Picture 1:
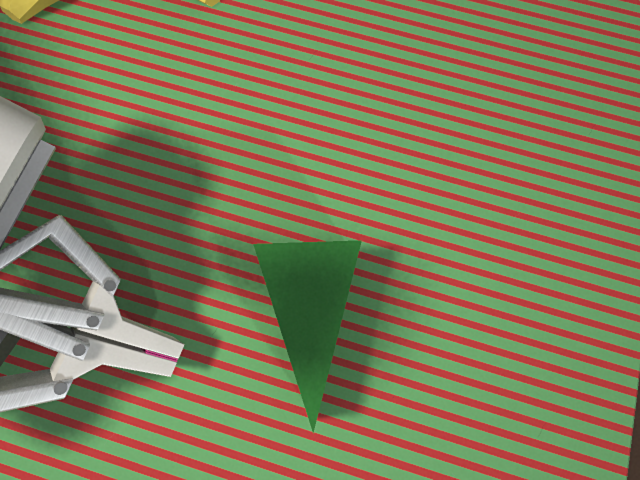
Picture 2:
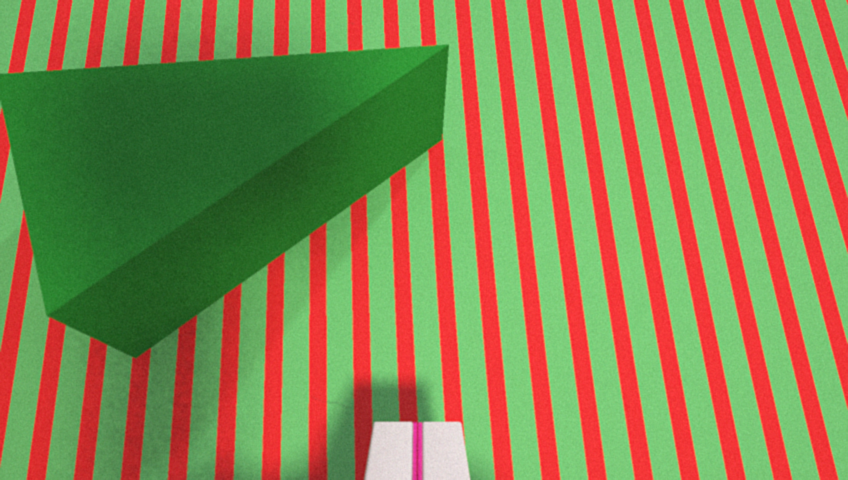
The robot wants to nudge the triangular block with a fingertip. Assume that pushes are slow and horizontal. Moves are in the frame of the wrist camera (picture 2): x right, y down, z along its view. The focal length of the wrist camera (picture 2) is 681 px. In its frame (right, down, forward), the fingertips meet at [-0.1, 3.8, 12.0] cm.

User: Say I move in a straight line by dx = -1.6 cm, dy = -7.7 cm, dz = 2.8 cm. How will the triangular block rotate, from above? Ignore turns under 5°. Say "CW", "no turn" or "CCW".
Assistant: CCW

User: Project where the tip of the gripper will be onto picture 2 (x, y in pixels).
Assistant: [345, 63]

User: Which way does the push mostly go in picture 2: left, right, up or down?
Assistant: up
